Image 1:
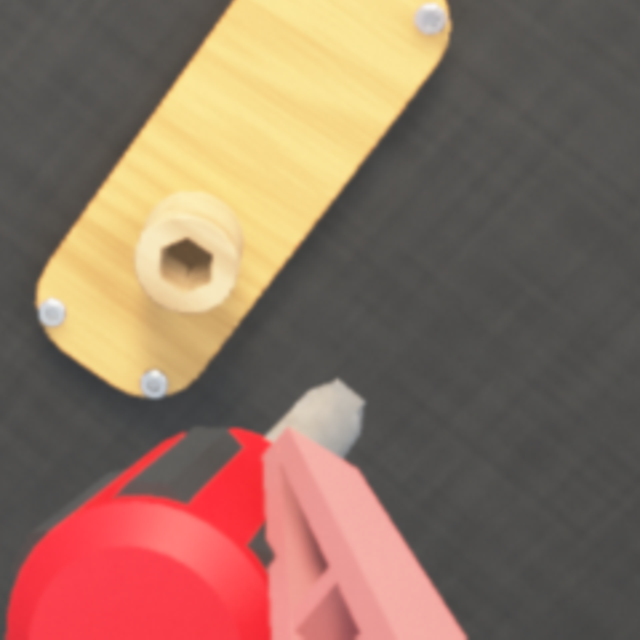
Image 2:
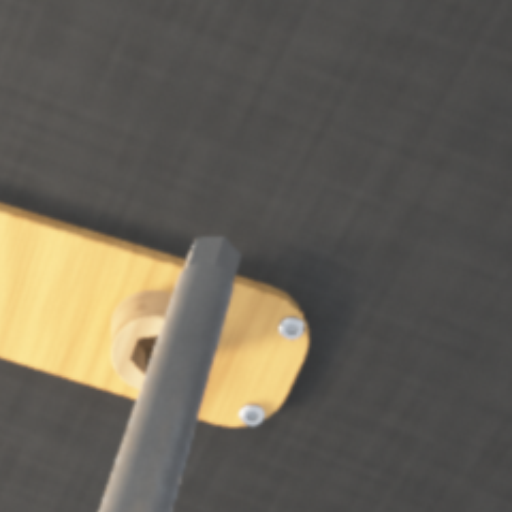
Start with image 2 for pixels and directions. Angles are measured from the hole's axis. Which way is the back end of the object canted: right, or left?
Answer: It's canted left.

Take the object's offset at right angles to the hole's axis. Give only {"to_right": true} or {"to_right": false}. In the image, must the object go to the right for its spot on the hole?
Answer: {"to_right": false}

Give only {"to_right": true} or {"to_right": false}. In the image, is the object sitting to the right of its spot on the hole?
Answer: {"to_right": true}

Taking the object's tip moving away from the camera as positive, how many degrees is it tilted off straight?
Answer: -9°

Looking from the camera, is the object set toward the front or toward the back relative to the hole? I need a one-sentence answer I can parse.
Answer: It is set toward the front.
